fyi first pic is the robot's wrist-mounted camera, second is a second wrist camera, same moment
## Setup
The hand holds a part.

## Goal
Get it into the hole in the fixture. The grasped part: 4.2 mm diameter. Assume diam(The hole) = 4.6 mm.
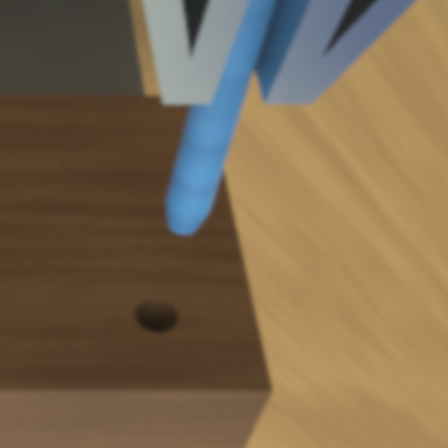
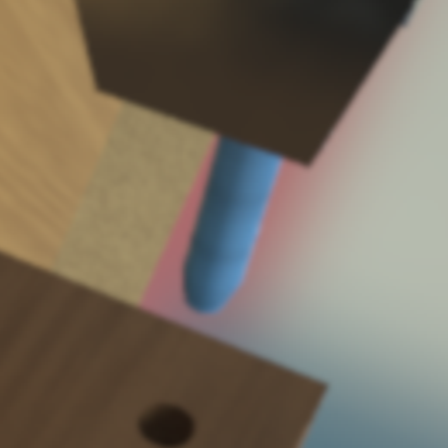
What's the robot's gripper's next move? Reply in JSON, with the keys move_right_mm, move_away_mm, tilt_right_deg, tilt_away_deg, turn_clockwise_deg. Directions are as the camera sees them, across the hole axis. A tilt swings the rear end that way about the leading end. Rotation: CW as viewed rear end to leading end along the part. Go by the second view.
{"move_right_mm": 0.0, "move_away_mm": 0.0, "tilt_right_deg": 0, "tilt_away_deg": 0, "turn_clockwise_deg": 0}
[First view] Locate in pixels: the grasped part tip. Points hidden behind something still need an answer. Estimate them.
(182, 223)
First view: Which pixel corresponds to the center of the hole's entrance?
(156, 315)
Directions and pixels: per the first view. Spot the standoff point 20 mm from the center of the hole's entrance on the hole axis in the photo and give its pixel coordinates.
(195, 178)
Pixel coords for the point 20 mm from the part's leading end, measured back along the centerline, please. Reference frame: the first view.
(233, 44)
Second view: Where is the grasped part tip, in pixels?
(204, 299)
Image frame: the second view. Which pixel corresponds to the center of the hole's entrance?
(166, 425)
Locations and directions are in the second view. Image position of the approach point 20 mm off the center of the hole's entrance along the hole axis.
(222, 238)
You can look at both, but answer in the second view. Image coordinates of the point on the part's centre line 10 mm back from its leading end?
(237, 189)
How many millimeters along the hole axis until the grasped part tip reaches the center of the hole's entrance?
14.2 mm
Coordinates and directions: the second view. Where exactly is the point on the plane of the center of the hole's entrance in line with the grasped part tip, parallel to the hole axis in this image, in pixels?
(166, 425)
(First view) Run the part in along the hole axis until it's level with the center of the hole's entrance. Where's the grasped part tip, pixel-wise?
(156, 315)
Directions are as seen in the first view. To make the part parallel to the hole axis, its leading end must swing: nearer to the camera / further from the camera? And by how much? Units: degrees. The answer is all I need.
0°
